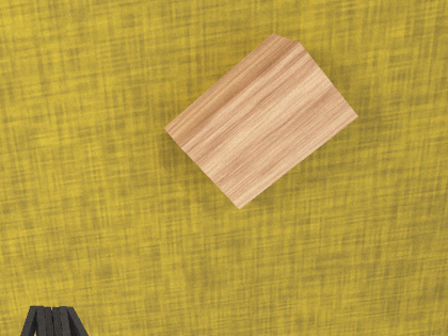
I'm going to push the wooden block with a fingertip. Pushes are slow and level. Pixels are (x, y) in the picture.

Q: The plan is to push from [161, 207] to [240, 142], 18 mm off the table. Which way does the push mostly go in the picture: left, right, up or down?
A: right

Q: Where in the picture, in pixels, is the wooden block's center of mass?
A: [255, 122]

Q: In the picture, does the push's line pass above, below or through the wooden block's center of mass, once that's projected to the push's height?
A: Through it

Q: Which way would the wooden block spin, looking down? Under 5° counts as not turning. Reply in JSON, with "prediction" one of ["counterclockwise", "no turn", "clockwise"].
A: {"prediction": "no turn"}
